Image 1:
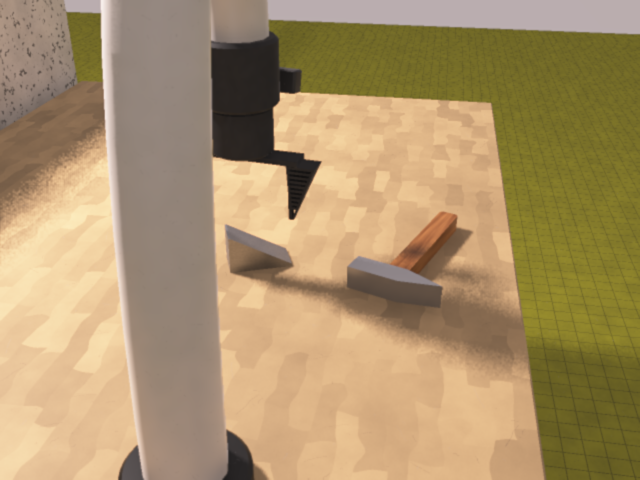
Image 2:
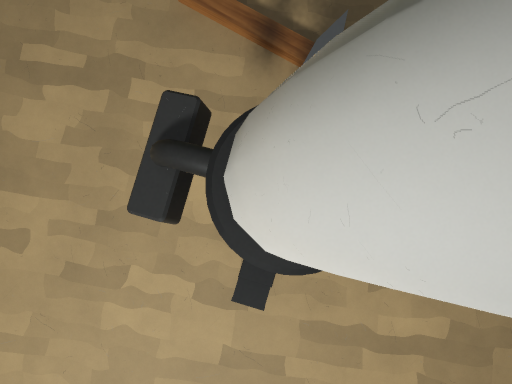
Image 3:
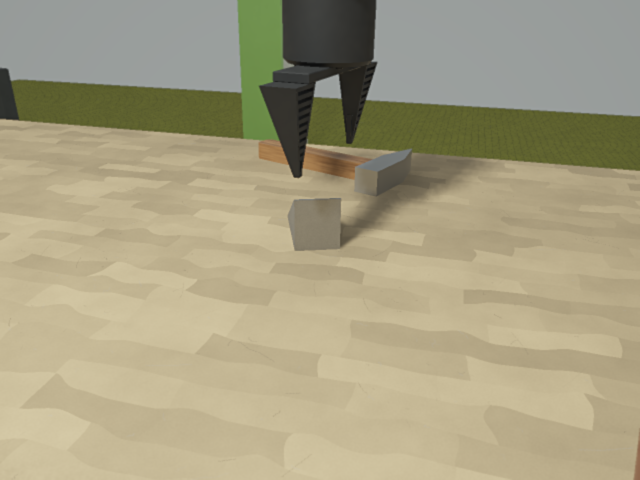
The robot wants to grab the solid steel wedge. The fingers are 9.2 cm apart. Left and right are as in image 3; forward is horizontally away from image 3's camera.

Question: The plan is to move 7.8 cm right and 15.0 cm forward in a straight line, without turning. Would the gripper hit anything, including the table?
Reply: No.
